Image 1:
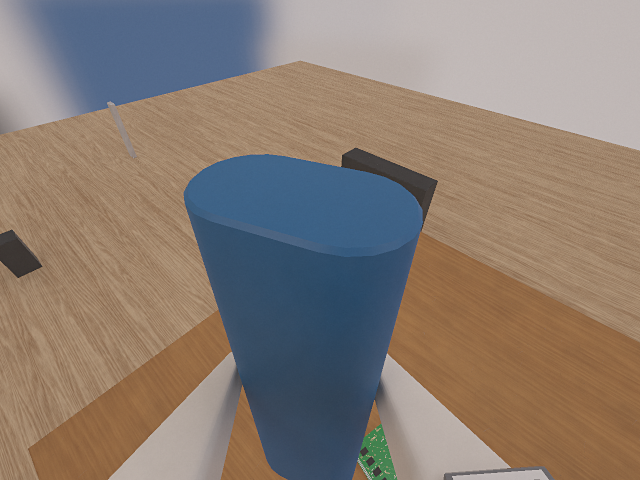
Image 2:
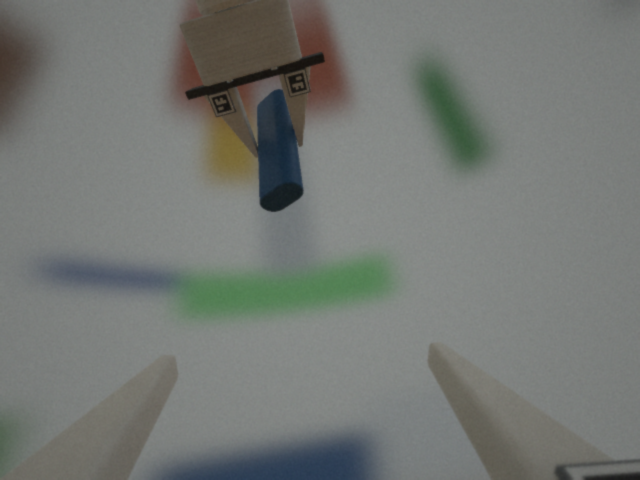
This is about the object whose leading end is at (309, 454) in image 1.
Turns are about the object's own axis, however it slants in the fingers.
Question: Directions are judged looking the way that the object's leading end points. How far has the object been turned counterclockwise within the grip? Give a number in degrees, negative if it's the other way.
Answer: -26

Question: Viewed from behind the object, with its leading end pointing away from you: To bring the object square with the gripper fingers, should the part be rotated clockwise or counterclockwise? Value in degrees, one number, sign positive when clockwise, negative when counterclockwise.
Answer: -26

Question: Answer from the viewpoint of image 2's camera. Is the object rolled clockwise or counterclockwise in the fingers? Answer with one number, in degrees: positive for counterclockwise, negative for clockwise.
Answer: 26

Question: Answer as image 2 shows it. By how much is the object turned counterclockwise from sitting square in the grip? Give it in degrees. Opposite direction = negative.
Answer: 26
